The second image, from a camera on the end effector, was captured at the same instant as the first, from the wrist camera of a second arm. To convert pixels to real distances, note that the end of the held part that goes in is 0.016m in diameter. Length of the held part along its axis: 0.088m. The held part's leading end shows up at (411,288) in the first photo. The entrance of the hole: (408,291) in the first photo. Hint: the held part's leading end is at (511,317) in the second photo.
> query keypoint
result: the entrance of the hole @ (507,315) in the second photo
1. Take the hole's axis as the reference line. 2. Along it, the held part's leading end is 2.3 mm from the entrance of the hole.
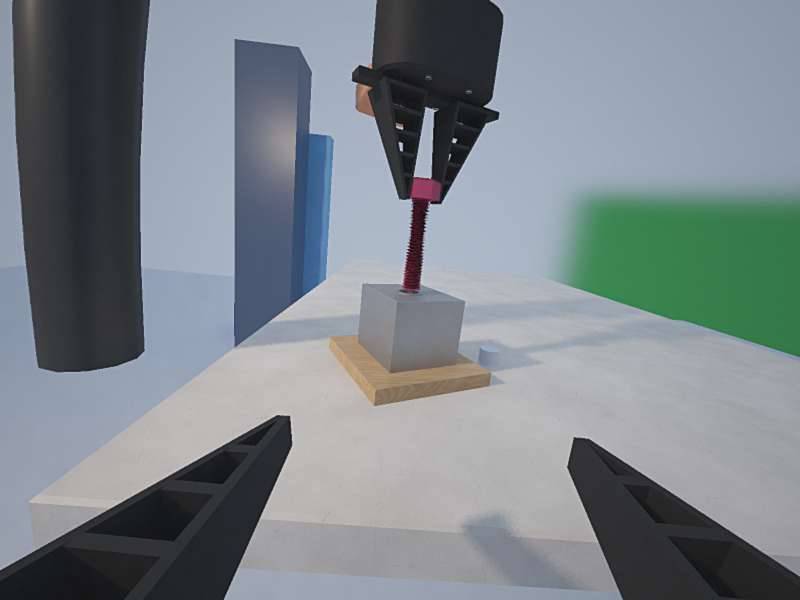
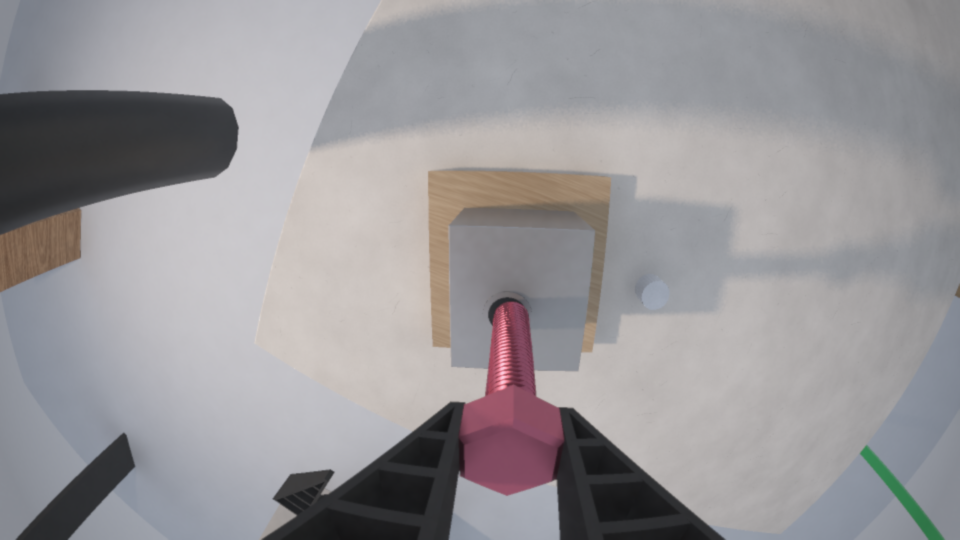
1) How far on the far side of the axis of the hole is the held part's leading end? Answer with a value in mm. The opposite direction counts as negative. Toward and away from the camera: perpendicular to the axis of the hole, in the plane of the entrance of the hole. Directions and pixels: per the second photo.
0

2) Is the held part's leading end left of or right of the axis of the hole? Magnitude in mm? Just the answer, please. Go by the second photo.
2 mm right

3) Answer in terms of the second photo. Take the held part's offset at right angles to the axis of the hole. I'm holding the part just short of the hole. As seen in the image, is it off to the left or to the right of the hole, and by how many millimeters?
To the right, 2 mm

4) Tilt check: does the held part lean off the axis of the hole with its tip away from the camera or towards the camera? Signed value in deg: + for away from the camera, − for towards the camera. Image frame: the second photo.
0
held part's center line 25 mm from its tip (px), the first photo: (414,259)
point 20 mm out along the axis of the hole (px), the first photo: (411,267)
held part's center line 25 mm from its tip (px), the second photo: (511,344)
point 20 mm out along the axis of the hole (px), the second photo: (506,335)
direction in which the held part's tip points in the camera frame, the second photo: [0.07, -0.29, 0.95]
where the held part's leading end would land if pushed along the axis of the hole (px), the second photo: (511,315)
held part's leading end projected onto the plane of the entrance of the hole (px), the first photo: (410,291)
